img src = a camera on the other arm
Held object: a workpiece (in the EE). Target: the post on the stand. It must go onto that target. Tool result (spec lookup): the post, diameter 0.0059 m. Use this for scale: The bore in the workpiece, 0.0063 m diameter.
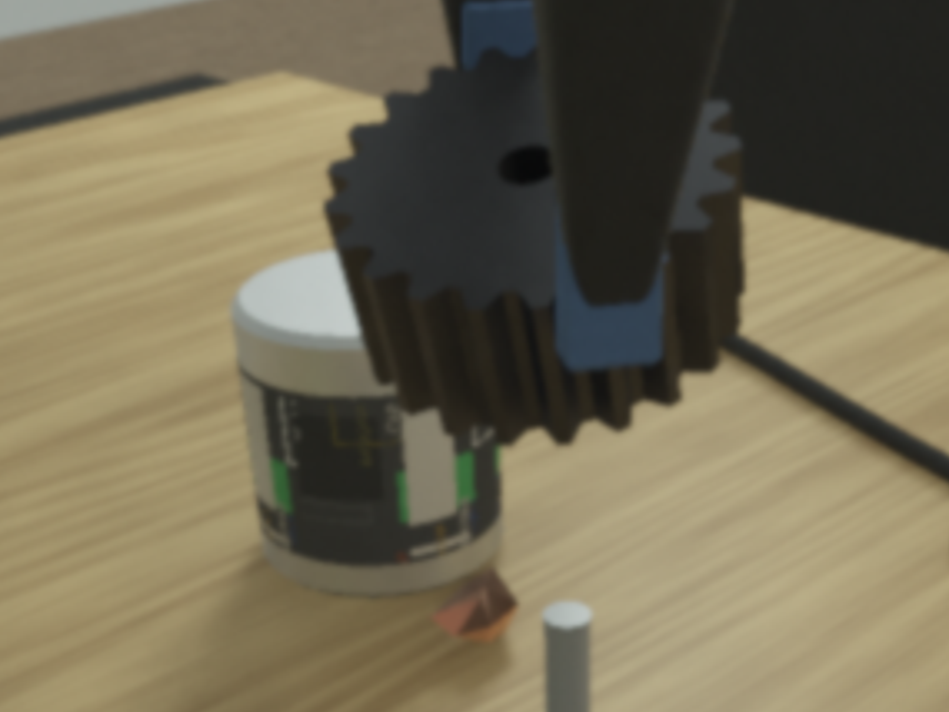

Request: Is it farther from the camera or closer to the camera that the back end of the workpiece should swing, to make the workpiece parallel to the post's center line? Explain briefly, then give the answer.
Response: If it were straight, the workpiece would be seen about 69° from end-on
It's seen about 49° from end-on
Its back end leans 69 - 49 = 20° closer to the camera, so its lower end points farther from the camera
Final answer: Farther

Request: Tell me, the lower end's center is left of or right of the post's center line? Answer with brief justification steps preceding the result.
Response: Lower end at (552, 307), post at (567, 614)
Gap along the axis ≈ 38.3 mm
Pushed straight on, it lands at (556, 615)
Its miss has a component of 10.4 px left
Scale that way ≈ 8.26 px/mm
Offset = 10.4 / 8.26 = 1.3 mm
Final answer: Left

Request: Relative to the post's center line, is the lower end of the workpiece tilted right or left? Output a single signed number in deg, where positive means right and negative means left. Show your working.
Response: Lower end at (552, 307)
10 mm back along its center line: (539, 231)
If it were straight, that would be at (550, 213)
The difference has a component of 11.3 px left
At about 9.72 px/mm, that's 11.3 / 9.72 = 1.2 mm
Its back end leans asin(1.2 / 10) = 7° that way, so its lower end points right
Final answer: +7
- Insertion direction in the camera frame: [0.02, 0.80, 0.59]
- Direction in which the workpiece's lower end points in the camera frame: [0.13, 0.54, 0.83]
